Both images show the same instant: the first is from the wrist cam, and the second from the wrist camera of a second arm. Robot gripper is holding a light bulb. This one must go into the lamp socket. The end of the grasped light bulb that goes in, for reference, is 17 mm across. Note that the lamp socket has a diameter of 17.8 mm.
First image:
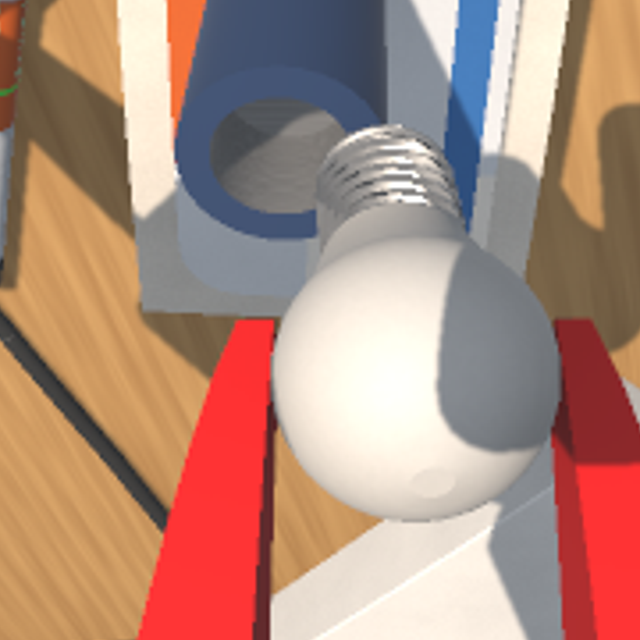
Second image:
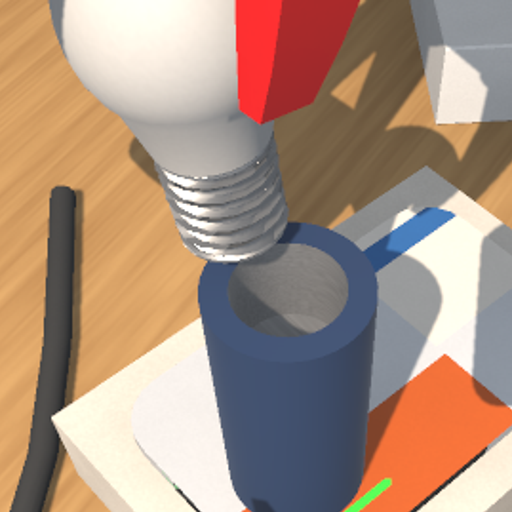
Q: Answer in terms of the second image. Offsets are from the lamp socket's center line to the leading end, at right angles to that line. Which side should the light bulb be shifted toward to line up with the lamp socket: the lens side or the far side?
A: the lens side
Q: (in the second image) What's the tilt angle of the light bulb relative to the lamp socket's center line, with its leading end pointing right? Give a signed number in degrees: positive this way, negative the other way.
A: 6
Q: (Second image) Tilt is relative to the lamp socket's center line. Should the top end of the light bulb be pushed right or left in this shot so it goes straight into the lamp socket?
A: Right.
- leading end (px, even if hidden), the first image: [383, 180]
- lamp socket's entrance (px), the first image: [280, 157]
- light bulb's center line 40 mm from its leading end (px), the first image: [421, 411]
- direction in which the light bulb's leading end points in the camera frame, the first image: [-0.08, -0.55, 0.83]
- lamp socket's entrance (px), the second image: [288, 288]
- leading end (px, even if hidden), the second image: [234, 223]
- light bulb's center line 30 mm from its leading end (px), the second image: [187, 44]
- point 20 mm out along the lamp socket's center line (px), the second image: [283, 186]
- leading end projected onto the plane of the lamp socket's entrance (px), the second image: [235, 239]
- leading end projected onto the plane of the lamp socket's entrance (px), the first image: [383, 165]
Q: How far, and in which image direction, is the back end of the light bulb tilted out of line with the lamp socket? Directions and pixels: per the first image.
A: 5° to the right
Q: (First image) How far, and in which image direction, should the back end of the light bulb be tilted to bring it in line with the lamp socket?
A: 5° to the left
